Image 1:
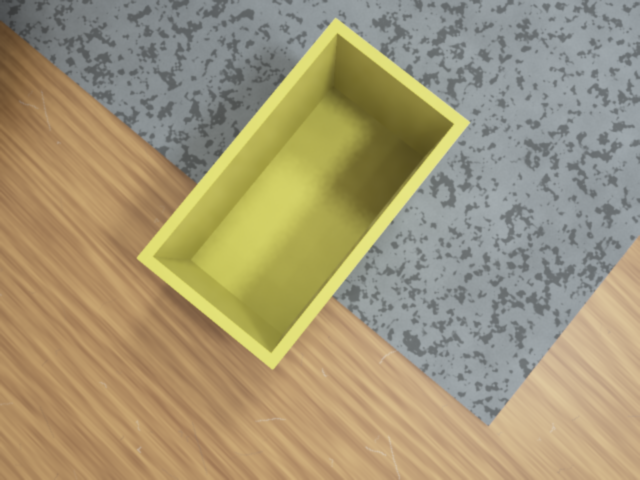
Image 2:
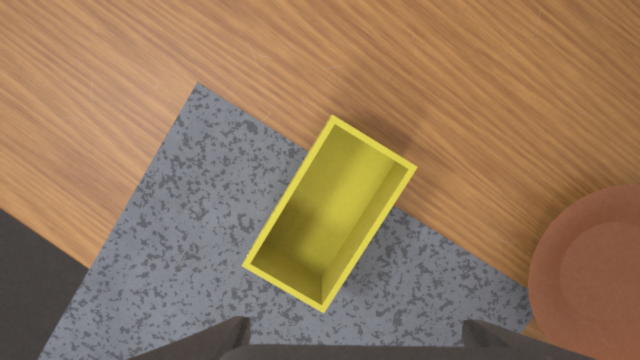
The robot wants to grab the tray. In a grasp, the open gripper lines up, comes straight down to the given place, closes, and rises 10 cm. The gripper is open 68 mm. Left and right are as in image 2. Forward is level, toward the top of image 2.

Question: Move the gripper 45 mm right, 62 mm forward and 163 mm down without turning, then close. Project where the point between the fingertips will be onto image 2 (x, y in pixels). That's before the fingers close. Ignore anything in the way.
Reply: (405, 125)

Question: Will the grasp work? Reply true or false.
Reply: false

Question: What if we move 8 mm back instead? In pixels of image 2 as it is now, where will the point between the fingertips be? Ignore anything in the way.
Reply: (355, 352)

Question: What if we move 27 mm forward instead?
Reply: (357, 248)

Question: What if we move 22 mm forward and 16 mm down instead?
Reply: (353, 249)
